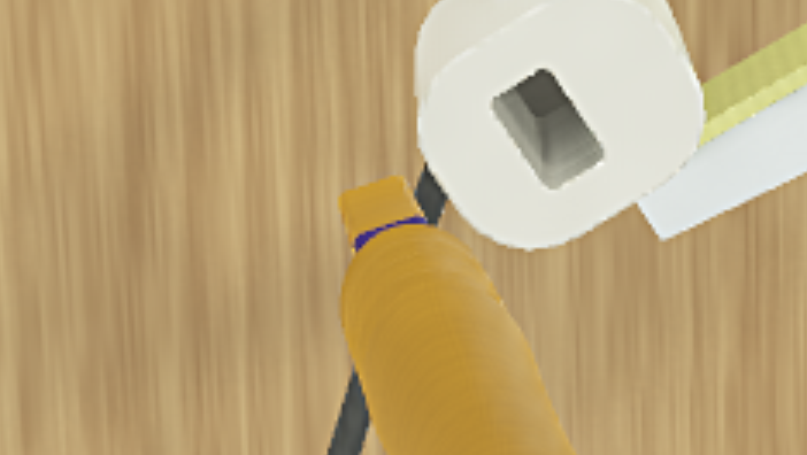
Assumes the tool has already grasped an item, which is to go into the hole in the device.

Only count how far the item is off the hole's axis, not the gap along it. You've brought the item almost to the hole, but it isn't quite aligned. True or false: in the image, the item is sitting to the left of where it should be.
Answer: True
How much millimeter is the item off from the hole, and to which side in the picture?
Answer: 13.6 mm to the left
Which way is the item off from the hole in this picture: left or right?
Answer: left
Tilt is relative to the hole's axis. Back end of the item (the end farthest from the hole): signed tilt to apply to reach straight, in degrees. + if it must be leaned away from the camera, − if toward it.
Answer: 5°
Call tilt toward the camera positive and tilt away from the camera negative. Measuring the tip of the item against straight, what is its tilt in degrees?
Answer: -5°
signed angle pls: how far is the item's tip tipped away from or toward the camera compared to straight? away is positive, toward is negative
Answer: +5°
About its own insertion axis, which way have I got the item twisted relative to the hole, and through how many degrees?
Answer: Clockwise, through 17 degrees.
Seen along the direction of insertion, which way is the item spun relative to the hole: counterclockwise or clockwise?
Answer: It's spun clockwise.
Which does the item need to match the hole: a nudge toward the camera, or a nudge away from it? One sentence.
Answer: It needs a nudge toward the camera.
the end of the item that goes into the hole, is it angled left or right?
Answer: left
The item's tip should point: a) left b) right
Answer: b
